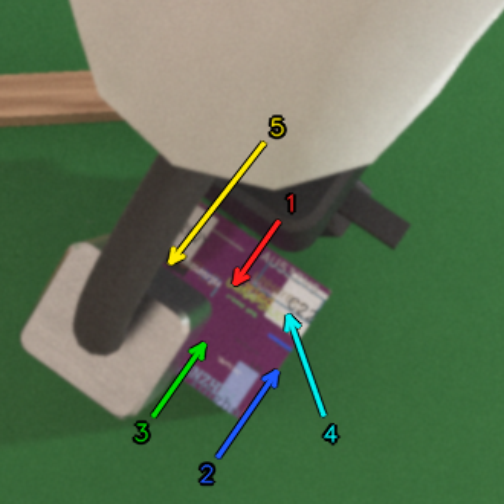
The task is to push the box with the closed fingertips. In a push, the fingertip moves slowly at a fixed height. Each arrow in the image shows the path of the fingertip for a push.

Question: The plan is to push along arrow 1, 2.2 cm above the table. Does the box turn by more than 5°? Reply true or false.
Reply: false

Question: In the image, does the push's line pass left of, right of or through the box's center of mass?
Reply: Through it

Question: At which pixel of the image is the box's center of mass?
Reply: (218, 308)

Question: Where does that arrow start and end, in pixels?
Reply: From (278, 222) to (235, 283)
